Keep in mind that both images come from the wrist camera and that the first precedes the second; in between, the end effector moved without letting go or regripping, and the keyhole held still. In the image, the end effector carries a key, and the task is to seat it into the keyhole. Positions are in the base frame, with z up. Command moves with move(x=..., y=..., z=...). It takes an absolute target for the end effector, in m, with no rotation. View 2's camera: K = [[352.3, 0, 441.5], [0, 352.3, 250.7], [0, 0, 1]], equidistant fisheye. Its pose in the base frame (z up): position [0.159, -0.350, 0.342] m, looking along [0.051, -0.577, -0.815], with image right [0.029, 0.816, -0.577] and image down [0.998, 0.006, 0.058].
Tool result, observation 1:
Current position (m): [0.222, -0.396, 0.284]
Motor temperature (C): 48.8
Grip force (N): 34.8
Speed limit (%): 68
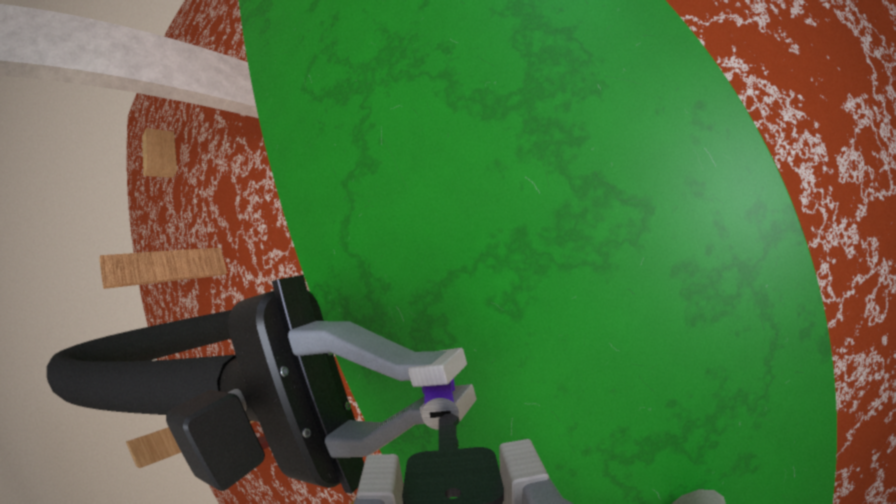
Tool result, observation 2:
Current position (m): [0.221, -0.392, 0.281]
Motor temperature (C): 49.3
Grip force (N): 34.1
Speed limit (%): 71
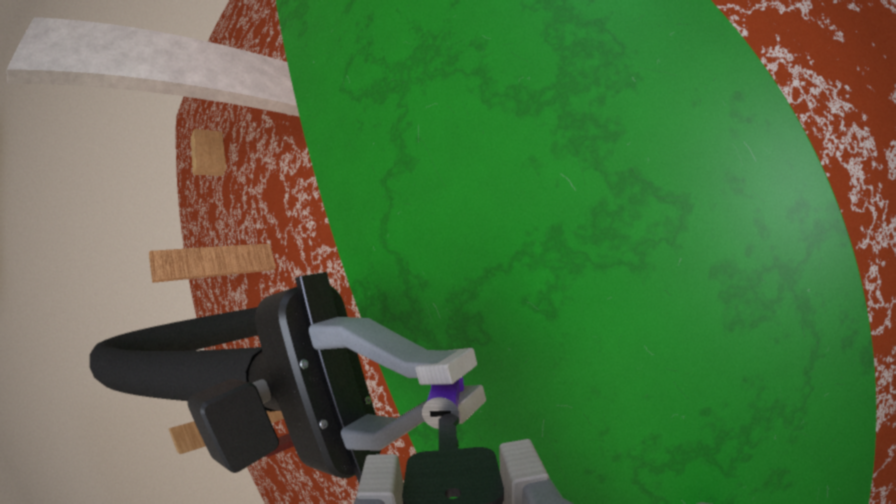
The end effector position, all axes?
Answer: [0.221, -0.392, 0.281]
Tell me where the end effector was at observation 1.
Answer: [0.222, -0.396, 0.284]
